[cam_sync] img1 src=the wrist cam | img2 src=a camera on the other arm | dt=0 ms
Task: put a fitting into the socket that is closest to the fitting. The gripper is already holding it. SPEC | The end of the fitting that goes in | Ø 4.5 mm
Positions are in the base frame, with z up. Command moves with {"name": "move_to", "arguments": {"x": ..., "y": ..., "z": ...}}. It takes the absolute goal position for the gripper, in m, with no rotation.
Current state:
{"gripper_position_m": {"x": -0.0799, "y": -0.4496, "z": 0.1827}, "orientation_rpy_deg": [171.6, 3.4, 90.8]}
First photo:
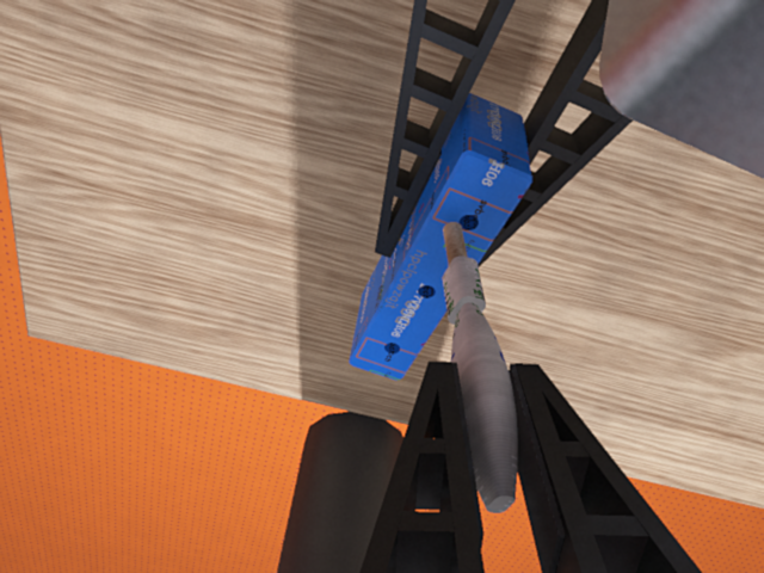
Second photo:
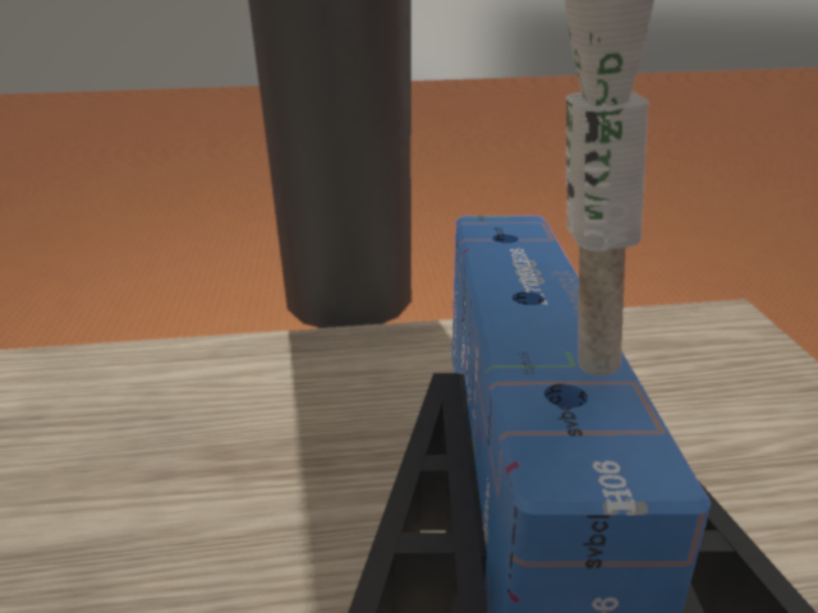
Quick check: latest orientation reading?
[171.6, 3.4, 90.8]
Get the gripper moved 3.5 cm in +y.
{"name": "move_to", "arguments": {"x": -0.0799, "y": -0.4146, "z": 0.1827}}
